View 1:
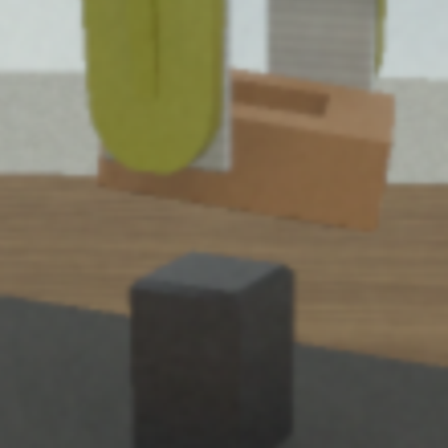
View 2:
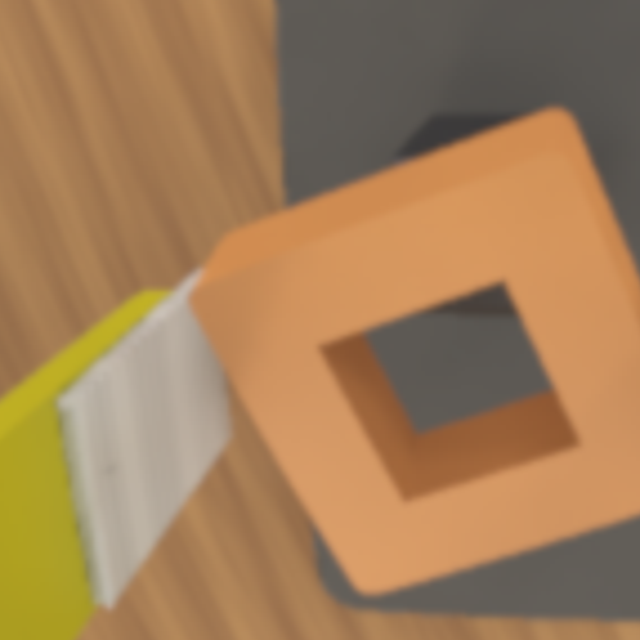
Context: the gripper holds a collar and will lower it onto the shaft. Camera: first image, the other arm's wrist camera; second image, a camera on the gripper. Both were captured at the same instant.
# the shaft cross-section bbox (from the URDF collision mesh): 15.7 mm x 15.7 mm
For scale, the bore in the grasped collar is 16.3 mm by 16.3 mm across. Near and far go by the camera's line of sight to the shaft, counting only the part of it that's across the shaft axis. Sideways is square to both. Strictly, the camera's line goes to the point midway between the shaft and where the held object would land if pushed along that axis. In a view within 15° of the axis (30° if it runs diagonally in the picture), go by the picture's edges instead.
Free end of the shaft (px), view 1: [213, 270]
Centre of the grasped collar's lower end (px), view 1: [249, 178]
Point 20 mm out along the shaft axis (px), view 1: [211, 116]
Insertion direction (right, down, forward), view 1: [0.00, 0.96, 0.27]
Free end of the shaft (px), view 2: [471, 241]
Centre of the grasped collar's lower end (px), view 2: [461, 334]
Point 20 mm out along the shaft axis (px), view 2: [437, 311]
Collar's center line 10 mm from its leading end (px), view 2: [451, 393]
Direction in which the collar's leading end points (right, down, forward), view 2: [-0.04, -0.40, 0.92]
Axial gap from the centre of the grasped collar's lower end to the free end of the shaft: 12.4 mm
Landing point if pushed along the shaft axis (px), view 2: [480, 289]
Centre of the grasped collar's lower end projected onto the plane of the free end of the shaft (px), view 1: [249, 274]
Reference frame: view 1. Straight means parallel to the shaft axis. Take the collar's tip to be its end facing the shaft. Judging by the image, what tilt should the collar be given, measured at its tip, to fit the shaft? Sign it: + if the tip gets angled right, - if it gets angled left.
8.5°
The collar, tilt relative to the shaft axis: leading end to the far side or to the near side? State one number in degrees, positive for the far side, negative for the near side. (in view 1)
0.7
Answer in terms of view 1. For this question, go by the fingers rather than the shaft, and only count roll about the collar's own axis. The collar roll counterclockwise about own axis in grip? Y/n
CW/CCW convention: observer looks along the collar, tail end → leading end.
Yes
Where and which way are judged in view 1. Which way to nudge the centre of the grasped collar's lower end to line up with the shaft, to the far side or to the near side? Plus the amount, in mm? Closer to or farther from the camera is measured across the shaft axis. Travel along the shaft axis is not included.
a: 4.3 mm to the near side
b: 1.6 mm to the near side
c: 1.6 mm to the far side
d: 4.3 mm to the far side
c
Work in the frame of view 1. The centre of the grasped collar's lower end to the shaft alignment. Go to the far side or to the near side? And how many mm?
1.6 mm to the far side
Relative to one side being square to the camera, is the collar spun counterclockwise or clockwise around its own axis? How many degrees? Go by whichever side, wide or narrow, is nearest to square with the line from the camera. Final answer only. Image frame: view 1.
3.9° clockwise
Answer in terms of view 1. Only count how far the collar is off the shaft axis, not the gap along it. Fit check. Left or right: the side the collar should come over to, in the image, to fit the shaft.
Left
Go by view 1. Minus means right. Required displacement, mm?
4.6 mm
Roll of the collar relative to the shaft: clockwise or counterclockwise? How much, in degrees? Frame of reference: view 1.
21.0° counterclockwise
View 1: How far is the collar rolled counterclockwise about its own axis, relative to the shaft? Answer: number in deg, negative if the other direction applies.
21.0
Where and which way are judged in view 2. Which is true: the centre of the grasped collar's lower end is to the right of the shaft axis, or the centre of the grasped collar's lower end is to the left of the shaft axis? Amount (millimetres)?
2.7 mm right
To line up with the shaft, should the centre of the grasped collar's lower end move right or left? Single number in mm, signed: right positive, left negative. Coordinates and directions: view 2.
-2.7
